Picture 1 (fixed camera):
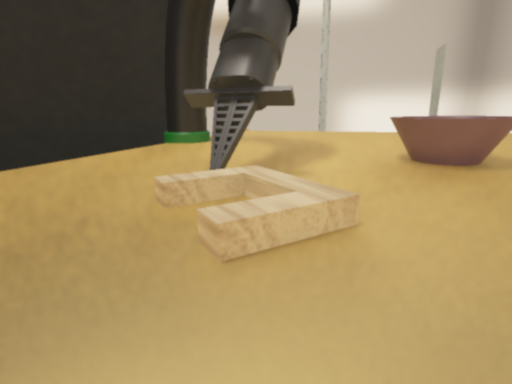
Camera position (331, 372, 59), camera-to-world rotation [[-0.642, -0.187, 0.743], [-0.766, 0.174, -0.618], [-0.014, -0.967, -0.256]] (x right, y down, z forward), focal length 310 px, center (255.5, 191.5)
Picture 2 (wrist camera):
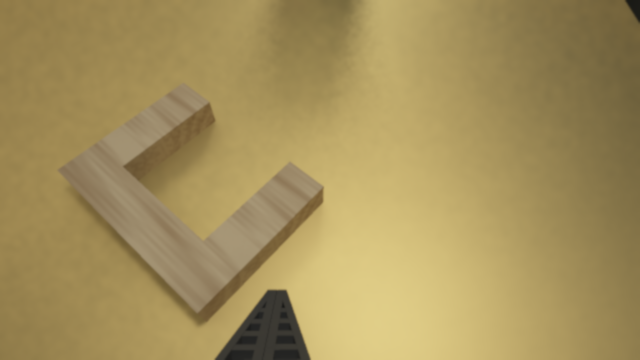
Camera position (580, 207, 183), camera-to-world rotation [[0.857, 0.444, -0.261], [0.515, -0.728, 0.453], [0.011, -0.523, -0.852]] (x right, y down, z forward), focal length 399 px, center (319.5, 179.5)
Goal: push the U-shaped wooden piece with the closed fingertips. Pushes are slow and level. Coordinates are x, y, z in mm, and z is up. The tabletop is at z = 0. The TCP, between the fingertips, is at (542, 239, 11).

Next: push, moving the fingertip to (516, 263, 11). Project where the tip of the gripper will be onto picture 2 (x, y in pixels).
(260, 224)

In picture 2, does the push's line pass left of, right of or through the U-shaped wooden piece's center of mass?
Right of it

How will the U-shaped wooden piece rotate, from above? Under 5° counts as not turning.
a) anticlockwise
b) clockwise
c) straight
a
